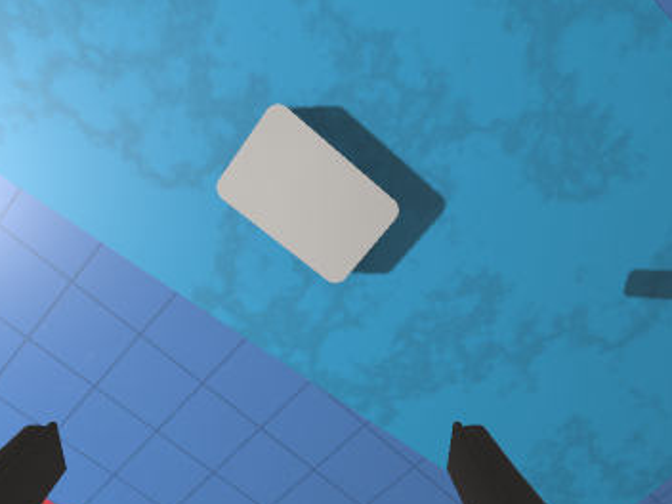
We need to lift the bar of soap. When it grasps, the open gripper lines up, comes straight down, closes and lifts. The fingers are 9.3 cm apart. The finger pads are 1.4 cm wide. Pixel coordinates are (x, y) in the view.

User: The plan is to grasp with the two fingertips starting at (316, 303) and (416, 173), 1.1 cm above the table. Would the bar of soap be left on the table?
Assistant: No.
